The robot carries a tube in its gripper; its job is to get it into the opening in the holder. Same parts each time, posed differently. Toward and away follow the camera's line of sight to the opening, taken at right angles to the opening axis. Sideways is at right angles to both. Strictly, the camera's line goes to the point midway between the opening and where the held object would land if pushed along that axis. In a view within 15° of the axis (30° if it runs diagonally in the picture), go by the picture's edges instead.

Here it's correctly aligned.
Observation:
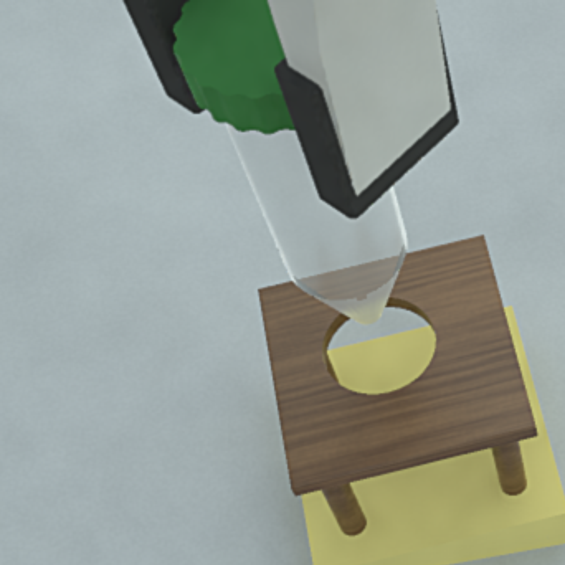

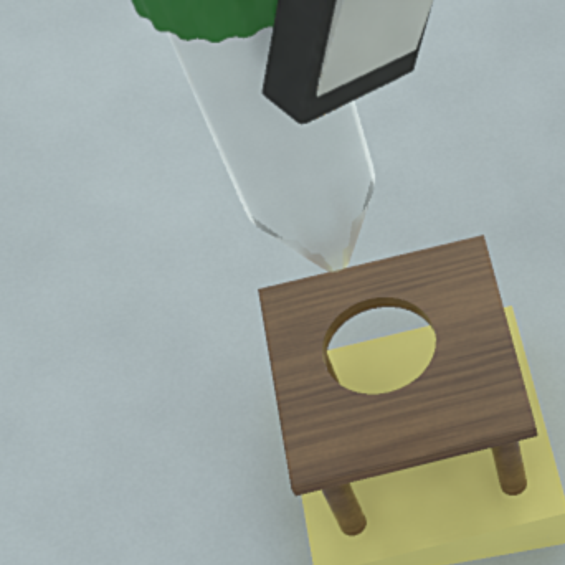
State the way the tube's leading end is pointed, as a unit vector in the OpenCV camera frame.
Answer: [0.07, 0.46, 0.88]

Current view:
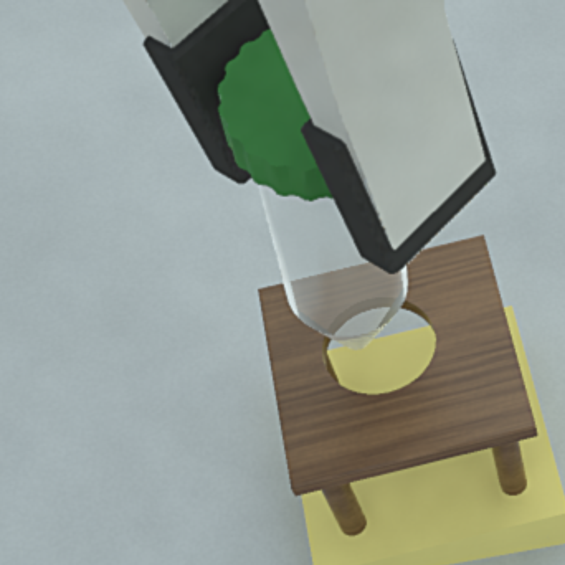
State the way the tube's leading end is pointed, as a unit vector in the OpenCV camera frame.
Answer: [-0.05, 0.40, 0.91]

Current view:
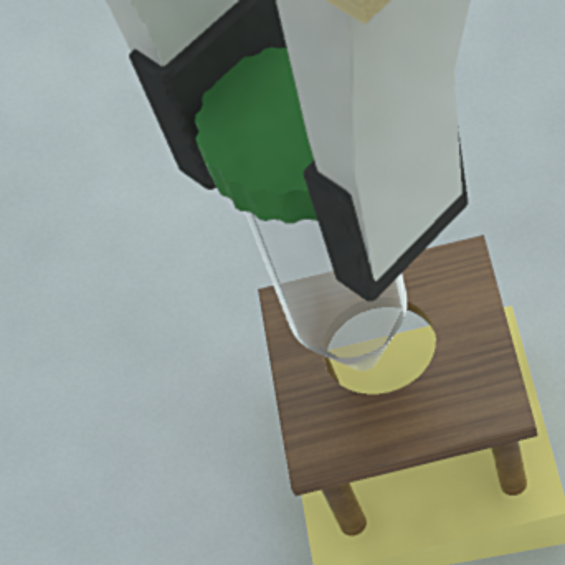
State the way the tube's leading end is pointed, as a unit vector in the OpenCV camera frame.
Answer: [0.02, 0.41, 0.91]

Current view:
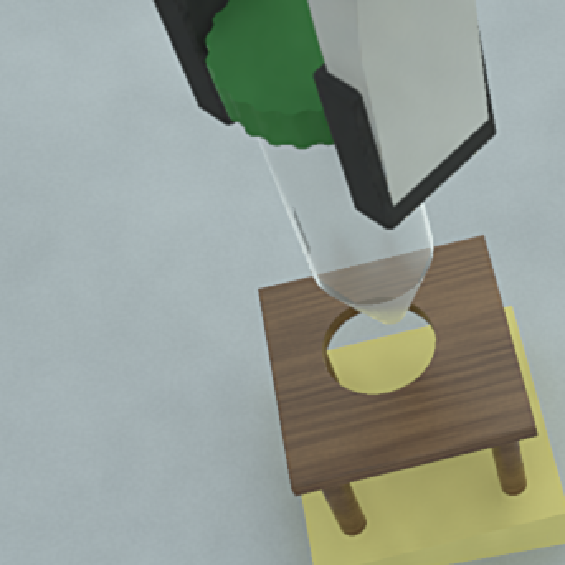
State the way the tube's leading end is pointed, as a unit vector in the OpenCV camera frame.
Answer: [0.06, 0.43, 0.90]
